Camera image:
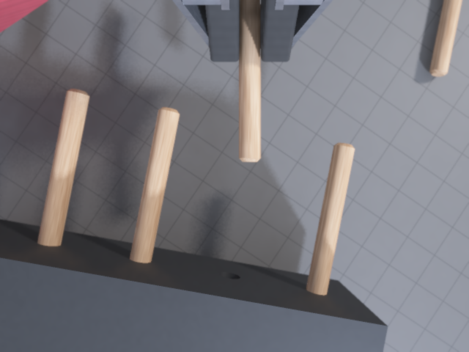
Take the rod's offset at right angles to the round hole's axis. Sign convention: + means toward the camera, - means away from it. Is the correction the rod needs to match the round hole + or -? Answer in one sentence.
The correction is -.
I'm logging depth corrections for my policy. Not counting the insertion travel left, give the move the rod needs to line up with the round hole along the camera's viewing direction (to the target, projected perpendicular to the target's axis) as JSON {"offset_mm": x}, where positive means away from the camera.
{"offset_mm": 3}
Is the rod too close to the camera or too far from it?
Too close
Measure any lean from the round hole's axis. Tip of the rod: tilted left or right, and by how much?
Right by 11°
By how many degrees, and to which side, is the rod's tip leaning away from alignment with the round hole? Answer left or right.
11 degrees, right
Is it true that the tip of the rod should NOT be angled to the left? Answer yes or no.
no
